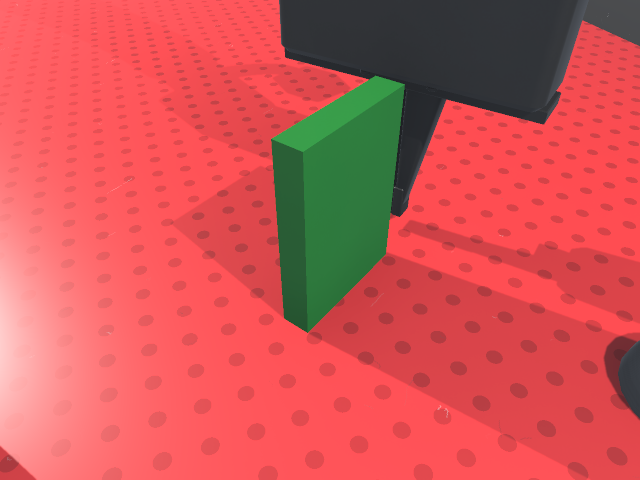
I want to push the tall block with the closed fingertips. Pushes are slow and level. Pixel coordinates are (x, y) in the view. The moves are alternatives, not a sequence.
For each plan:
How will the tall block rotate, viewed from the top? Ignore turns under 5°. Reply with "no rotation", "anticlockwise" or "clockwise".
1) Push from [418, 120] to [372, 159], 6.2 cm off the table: no rotation
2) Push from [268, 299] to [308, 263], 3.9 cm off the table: no rotation
